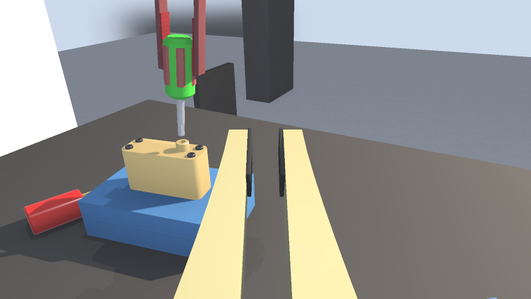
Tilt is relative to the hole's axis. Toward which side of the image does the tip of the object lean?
Left

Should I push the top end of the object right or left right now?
Left

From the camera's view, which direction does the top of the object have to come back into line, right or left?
Left

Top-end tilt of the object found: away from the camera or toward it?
The top end is tilted 4° toward the camera.

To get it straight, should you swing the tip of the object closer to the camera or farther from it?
closer
